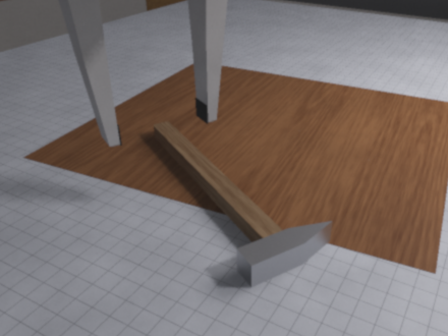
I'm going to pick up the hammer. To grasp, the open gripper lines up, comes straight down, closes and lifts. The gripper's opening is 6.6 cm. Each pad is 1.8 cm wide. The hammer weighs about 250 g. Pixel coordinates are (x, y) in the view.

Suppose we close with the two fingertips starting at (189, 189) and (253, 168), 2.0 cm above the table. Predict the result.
The fingers miss it, and close on air.
